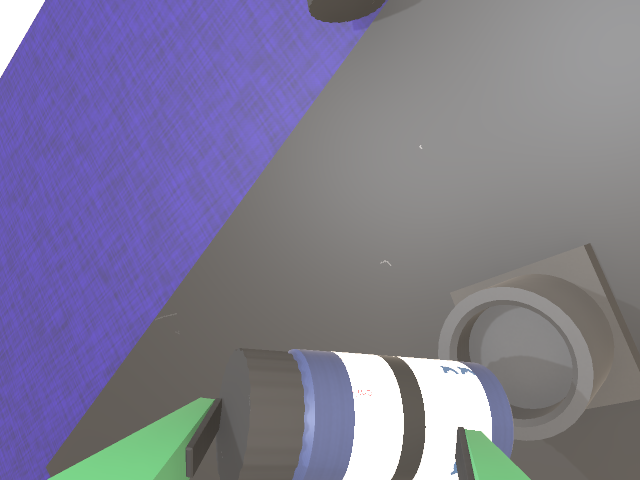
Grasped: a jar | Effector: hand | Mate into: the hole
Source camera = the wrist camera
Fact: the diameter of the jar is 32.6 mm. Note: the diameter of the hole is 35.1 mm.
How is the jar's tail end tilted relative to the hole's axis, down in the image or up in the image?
Up
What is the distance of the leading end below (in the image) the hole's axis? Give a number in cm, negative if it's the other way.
+1.18
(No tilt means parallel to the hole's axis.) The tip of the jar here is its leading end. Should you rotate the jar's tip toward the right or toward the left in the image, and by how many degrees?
Toward the left, 31.7°
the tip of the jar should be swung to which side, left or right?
left
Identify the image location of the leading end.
[477, 423]
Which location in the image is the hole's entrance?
[509, 363]
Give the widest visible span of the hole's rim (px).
125 px
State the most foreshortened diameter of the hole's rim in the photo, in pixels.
106 px
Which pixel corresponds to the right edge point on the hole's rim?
[571, 374]
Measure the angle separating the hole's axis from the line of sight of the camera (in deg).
24.1°
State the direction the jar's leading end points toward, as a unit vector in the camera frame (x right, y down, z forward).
[0.92, 0.15, 0.36]
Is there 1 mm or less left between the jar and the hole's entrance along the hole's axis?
No
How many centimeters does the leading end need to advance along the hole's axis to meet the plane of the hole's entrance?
2.12 cm
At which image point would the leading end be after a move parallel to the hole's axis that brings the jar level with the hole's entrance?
[503, 400]
